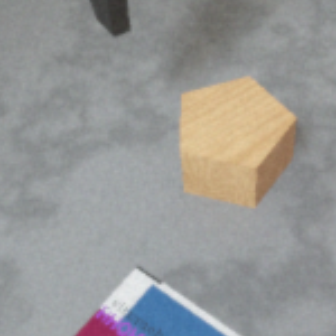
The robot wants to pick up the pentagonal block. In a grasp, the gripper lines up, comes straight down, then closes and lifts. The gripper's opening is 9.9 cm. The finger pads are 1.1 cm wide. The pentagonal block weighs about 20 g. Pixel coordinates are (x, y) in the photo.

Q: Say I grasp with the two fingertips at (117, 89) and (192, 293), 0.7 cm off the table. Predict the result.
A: The fingers miss it, and close on air.
